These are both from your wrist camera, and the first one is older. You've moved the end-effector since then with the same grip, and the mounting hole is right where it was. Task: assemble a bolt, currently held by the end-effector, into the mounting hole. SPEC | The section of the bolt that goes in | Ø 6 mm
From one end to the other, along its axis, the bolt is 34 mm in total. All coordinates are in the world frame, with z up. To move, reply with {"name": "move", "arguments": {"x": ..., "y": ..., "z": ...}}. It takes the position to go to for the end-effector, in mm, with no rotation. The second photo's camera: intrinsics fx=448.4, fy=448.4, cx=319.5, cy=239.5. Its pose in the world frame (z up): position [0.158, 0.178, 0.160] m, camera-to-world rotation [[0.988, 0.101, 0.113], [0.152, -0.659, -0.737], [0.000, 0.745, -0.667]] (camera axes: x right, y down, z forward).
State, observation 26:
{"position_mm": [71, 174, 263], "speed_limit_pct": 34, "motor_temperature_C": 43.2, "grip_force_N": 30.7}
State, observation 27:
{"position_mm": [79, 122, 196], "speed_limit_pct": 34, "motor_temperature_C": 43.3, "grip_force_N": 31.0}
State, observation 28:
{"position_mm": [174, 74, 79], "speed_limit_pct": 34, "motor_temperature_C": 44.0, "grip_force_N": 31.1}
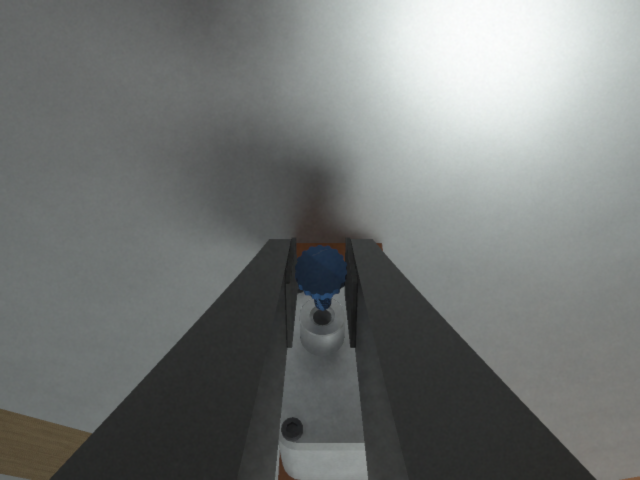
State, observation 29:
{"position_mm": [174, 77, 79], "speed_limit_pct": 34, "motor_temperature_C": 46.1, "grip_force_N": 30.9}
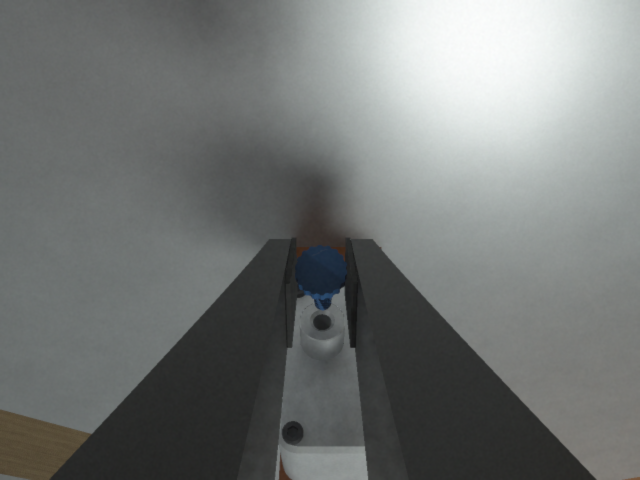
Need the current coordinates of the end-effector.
[174, 77, 79]

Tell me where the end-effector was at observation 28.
[174, 74, 79]
